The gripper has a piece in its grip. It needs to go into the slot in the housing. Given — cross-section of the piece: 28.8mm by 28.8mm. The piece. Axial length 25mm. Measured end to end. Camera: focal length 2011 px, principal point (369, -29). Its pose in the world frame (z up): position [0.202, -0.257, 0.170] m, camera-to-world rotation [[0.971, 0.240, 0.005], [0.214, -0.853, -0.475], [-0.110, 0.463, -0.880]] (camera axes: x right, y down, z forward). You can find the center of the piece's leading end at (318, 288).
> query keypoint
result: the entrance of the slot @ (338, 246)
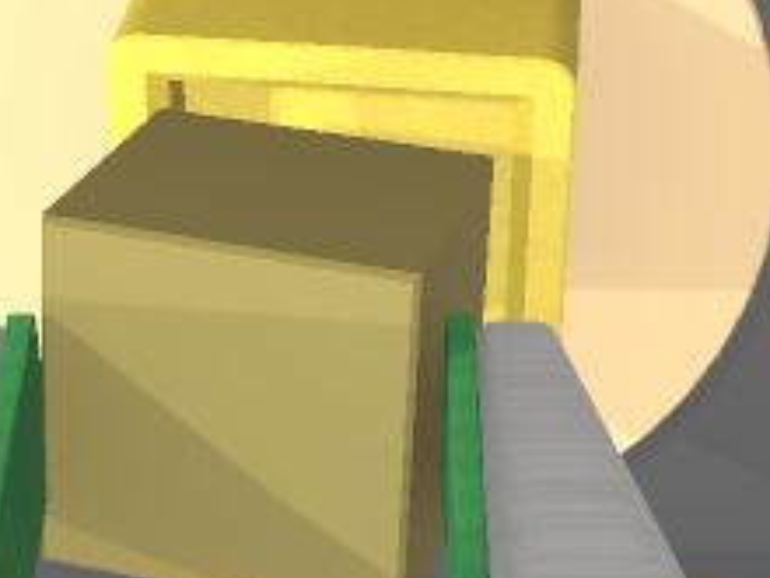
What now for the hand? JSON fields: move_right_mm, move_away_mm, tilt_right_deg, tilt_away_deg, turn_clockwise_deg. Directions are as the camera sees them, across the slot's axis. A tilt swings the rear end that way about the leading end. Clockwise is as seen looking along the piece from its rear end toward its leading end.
{"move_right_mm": 0.9, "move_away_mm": 0.5, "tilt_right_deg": 11, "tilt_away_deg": 10, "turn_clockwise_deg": 0}
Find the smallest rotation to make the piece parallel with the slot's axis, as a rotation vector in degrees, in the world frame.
[9, 12, 0]
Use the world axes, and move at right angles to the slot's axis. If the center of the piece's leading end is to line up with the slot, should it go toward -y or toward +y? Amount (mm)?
0 mm
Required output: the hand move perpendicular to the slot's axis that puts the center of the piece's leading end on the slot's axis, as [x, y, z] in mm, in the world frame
[0.9, -0.4, 0.0]
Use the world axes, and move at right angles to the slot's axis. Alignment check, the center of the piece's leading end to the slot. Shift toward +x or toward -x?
+x
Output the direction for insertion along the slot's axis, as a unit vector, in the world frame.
[0.00, 0.00, -1.00]
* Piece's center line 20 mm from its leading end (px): (241, 396)
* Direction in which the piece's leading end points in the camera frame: [0.27, -0.26, 0.93]
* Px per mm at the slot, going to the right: 11.4
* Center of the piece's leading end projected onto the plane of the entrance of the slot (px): (329, 239)
